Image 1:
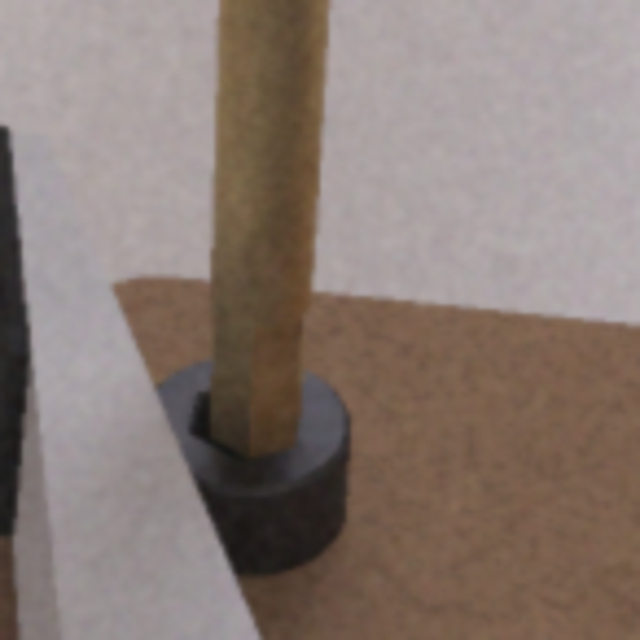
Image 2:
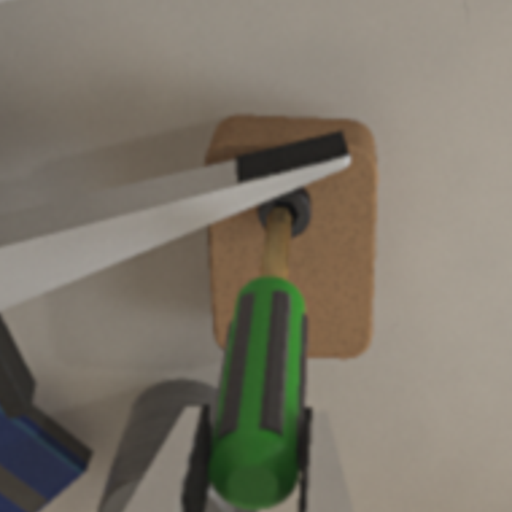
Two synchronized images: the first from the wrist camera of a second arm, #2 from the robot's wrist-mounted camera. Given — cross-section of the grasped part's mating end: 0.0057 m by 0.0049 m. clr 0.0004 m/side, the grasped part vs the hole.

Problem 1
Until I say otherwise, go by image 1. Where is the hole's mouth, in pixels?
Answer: [245, 418]
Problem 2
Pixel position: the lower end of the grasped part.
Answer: [255, 430]
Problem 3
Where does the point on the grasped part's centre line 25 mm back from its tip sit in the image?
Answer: [271, 69]
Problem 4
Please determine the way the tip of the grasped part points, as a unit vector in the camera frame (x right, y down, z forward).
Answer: [0.01, 0.79, 0.62]
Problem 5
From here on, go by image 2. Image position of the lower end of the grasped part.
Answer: [279, 217]
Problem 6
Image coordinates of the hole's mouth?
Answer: [284, 214]
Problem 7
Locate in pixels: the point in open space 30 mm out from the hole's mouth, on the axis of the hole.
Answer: [277, 265]
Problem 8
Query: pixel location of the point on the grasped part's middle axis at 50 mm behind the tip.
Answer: [270, 311]
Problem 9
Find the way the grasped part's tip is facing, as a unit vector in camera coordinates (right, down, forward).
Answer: [-0.08, -0.56, 0.82]
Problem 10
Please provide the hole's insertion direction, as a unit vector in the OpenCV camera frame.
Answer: [-0.07, -0.56, 0.83]
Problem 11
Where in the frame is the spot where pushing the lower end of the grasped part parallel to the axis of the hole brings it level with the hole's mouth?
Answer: [279, 217]
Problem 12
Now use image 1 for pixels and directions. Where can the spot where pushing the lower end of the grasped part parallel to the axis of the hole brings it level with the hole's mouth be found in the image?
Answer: [255, 432]
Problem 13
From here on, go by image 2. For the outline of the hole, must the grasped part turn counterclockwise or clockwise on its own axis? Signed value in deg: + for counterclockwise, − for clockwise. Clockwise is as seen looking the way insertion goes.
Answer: 1
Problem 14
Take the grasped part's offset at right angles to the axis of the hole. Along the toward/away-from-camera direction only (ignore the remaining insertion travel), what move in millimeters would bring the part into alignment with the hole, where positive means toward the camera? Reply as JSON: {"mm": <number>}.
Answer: {"mm": 0.9}
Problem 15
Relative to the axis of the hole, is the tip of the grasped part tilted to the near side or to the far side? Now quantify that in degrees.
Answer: 0°
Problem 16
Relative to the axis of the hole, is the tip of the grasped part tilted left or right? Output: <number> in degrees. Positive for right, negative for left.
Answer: -1
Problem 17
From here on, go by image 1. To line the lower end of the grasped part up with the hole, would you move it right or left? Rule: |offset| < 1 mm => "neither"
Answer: neither
